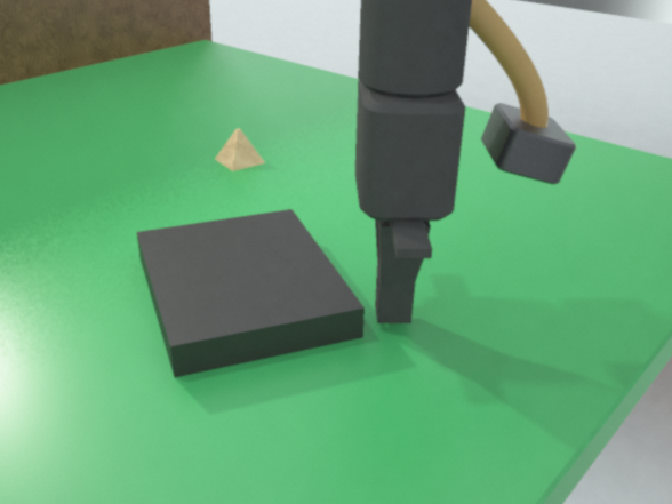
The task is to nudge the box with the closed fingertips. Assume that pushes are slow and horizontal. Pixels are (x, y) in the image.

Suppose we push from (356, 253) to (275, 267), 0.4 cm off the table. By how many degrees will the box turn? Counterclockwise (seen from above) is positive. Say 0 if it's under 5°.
8
